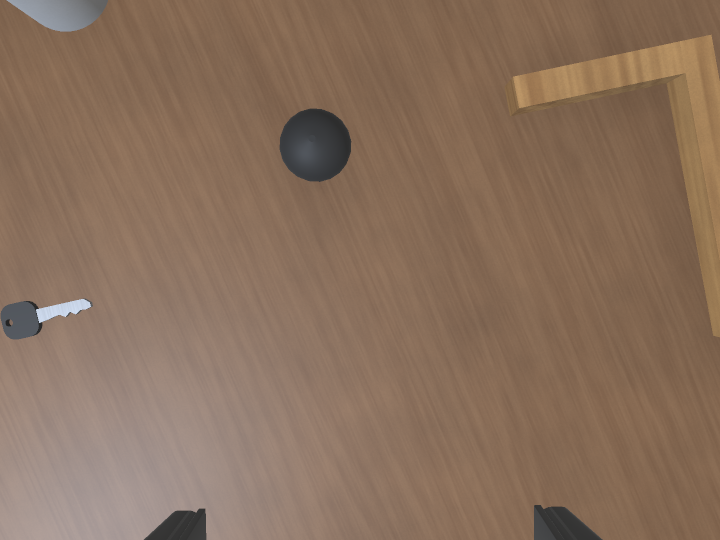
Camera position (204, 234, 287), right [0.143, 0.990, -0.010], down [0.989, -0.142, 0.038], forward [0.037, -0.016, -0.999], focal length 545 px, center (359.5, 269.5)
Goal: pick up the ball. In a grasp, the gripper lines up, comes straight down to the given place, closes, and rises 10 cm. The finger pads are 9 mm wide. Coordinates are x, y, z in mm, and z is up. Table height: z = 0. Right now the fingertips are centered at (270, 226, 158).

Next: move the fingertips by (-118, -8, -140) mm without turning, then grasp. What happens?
It's held firmly, and lifts cleanly.

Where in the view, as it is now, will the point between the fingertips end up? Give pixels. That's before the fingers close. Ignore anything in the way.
(317, 149)

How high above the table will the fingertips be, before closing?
18 mm
